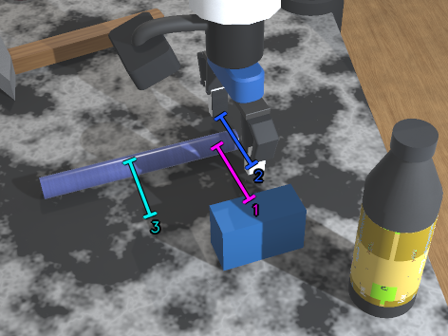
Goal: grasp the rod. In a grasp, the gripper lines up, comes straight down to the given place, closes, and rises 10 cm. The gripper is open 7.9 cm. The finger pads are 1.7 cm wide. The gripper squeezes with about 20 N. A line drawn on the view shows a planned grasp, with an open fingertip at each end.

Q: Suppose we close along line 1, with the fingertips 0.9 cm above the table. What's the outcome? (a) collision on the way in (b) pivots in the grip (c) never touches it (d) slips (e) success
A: a
